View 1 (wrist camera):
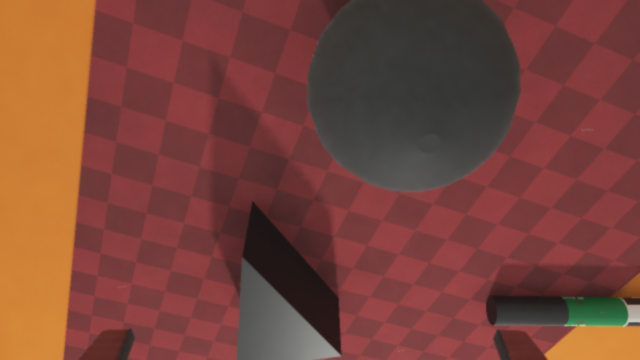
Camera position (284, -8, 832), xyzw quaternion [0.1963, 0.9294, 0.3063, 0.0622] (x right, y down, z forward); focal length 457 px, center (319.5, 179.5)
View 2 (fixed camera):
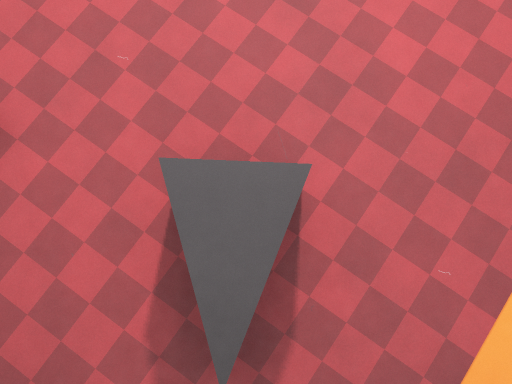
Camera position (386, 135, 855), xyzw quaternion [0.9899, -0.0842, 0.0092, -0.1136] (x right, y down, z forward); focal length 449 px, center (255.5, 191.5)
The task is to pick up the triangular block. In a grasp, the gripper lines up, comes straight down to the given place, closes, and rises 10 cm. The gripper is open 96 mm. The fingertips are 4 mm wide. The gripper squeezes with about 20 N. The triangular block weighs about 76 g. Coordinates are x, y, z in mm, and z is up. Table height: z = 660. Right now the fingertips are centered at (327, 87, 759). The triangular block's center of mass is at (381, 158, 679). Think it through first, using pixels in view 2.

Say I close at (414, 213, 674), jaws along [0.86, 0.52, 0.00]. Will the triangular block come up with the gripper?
Open fingertips: (203, 173) and (368, 39)
Their height above the table: 14 mm
Way in: a finger hits the triangular block at (198, 160).
Answer: No
